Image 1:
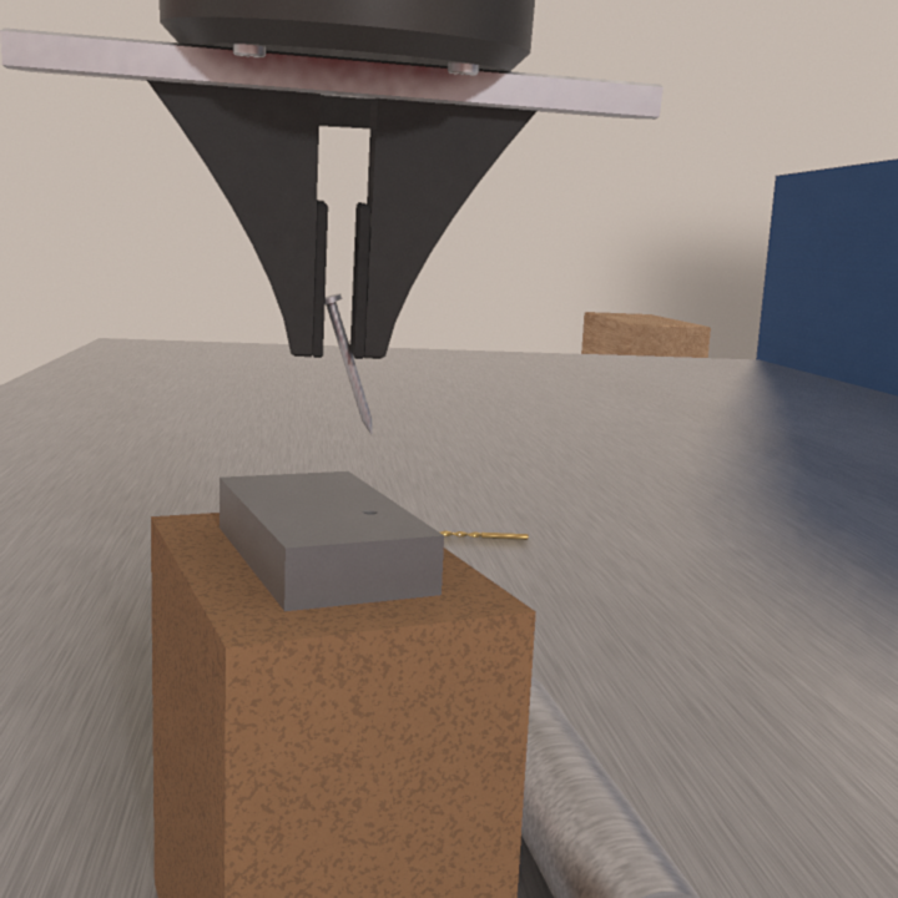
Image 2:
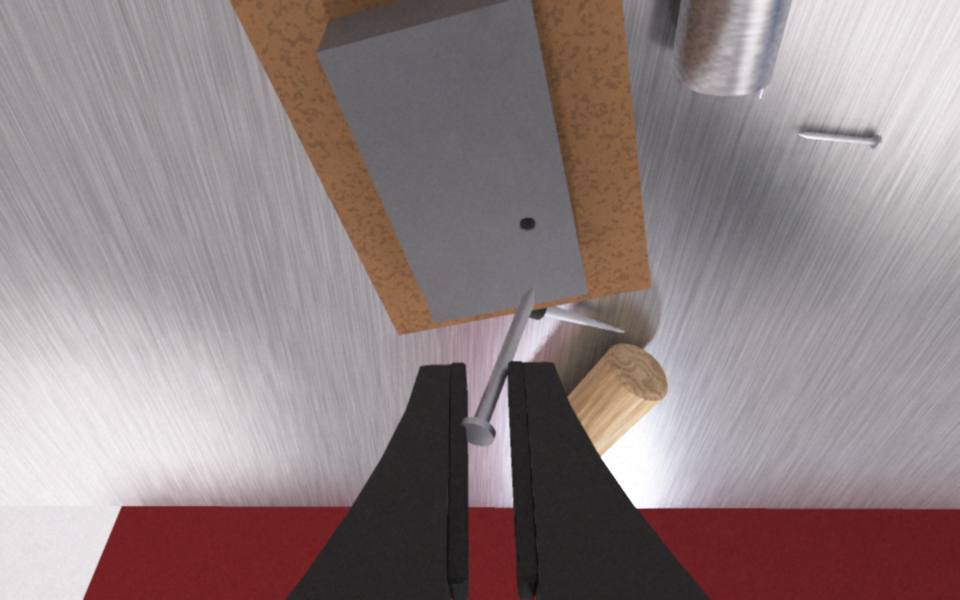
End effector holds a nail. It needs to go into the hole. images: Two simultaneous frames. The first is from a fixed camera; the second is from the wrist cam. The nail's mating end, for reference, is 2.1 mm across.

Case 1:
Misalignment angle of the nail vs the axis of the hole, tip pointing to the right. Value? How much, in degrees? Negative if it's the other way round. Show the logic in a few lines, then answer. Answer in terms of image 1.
Tip at (371, 434)
20 mm back along its center line: (341, 337)
If it were straight, that would be at (374, 332)
The difference has a component of 33.0 px to the left
At about 5.21 px/mm, that's 33.0 / 5.21 = 6.3 mm
Its tail end leans asin(6.3 / 20) = 18° that way, so its tip points to the right
So: 18
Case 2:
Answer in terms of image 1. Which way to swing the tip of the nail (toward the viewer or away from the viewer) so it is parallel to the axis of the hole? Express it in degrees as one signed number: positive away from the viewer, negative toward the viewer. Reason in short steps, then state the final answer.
If it were straight, the nail would be seen about 79° from end-on
It's seen about 77° from end-on
Its tail end leans 79 - 77 = 2° toward the viewer, so its tip points away from the viewer
So: -2
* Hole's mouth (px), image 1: (369, 512)
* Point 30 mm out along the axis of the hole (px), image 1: (374, 362)
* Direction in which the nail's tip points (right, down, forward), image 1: [0.27, 0.93, 0.25]
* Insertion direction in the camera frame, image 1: [-0.05, 0.98, 0.19]
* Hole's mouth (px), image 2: (527, 224)
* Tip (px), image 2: (532, 287)
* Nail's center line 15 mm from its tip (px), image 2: (505, 359)
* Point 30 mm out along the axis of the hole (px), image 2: (541, 357)
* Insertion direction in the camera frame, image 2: [-0.01, -0.69, 0.72]
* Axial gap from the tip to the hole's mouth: 15.9 mm
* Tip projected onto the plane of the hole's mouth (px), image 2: (526, 224)
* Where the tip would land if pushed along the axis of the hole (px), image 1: (368, 512)
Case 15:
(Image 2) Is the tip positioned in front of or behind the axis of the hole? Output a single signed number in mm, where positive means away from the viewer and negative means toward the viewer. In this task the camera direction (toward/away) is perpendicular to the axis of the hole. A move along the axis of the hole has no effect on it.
-0.1
